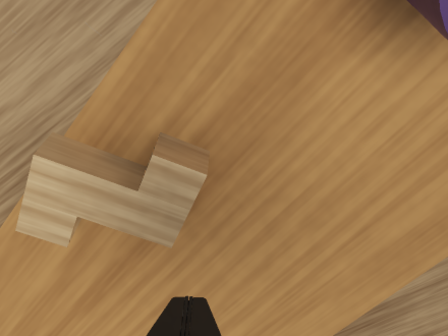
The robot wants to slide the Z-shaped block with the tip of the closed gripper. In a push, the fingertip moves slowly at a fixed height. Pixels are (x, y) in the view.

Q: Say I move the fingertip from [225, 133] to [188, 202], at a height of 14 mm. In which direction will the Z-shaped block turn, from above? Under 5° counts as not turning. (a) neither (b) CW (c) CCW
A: b
